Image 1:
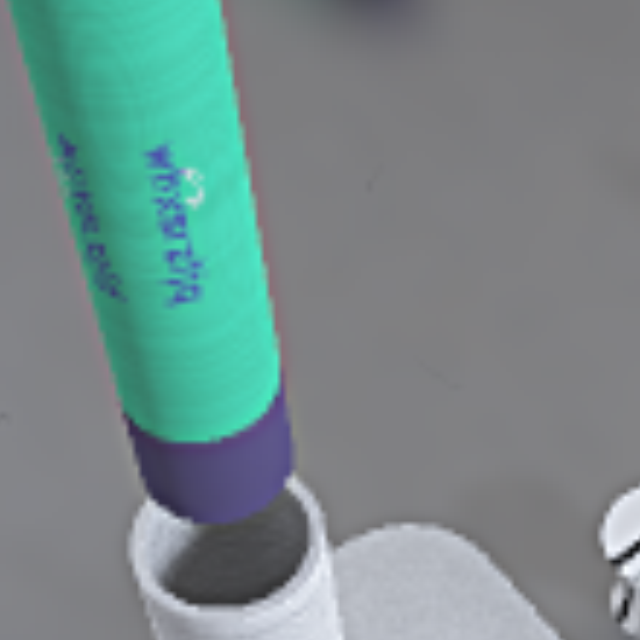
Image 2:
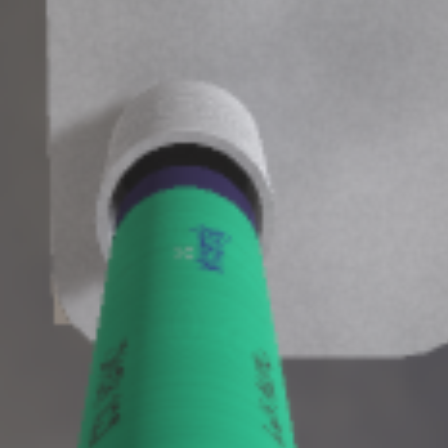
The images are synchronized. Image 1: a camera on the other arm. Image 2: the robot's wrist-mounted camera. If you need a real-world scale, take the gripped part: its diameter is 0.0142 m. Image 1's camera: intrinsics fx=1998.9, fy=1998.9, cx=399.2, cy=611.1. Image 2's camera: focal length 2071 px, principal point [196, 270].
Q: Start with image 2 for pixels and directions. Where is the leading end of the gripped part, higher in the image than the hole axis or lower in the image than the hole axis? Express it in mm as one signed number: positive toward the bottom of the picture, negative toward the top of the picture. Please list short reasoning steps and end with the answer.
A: Leading end at [185, 233], hole at [185, 219]
Gap along the axis ≈ 11.0 mm
Pushed straight in, it lands at [185, 212]
Its miss has a component of 7.2 px toward the top of the picture
Scale that way ≈ 9.39 px/mm
Offset = 7.2 / 9.39 = 0.8 mm
So: -0.8
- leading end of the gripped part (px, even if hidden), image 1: [218, 466]
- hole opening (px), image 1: [227, 537]
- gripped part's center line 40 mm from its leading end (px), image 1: [148, 151]
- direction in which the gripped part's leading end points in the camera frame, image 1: [0.05, 0.53, 0.85]
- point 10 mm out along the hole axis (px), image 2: [185, 239]
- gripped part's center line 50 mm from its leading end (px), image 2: [185, 366]
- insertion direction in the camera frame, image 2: [0.00, -0.22, 0.98]
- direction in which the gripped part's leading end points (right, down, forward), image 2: [-0.01, -0.22, 0.98]
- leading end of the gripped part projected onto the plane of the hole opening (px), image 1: [234, 533]
